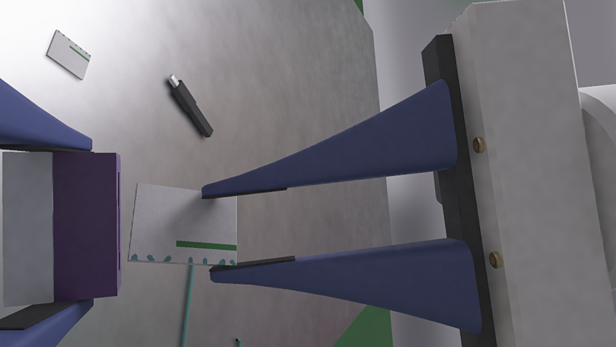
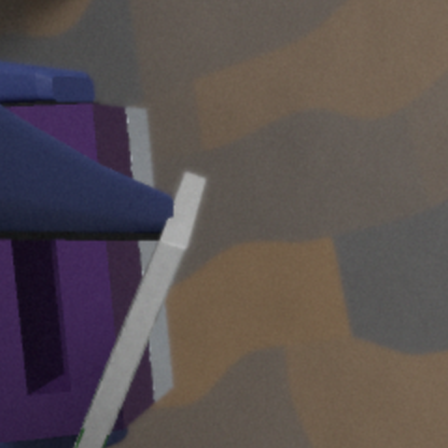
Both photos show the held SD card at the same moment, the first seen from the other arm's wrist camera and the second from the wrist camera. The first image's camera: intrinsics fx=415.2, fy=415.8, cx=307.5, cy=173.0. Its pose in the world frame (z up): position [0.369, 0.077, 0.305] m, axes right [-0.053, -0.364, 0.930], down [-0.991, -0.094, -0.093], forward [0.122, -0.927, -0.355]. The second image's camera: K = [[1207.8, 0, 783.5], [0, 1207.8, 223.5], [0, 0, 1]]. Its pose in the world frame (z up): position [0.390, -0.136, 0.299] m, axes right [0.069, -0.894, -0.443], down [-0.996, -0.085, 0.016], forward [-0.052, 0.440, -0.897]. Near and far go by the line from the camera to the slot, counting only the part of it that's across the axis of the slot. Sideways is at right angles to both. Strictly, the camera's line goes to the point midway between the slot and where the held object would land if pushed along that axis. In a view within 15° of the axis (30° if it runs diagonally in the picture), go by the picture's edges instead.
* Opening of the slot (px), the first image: [118, 221]
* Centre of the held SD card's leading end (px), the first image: [132, 220]
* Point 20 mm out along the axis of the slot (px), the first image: [196, 218]
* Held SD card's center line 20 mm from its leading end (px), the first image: [199, 226]
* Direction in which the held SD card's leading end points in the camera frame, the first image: [-0.88, -0.15, -0.45]
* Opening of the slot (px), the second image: [36, 273]
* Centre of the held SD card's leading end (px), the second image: [154, 276]
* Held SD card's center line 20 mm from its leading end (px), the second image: [134, 331]
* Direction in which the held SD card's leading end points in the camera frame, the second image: [-0.38, -0.22, 0.90]
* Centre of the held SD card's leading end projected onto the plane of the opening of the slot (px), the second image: [159, 274]
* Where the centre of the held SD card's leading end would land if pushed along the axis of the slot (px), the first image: [122, 220]
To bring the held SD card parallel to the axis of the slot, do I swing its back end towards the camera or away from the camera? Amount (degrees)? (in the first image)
8° towards
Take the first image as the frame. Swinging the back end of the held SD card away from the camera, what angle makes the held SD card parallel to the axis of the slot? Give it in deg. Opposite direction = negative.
-8
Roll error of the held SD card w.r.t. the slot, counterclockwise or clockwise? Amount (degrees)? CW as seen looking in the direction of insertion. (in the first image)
26° clockwise
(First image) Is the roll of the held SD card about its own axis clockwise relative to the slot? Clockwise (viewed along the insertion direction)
Yes
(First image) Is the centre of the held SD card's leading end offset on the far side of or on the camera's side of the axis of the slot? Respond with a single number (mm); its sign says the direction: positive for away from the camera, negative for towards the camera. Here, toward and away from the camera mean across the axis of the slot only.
12.0
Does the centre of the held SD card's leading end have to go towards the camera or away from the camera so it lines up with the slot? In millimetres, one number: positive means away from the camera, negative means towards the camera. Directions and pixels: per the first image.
-12.0
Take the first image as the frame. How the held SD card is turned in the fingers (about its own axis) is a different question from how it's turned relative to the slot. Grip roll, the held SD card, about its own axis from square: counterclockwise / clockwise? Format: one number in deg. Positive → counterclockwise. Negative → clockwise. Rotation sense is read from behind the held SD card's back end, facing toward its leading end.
-19
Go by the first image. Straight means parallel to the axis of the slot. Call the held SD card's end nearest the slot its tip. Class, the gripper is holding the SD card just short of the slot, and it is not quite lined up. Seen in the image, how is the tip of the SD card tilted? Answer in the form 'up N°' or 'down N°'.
up 8°
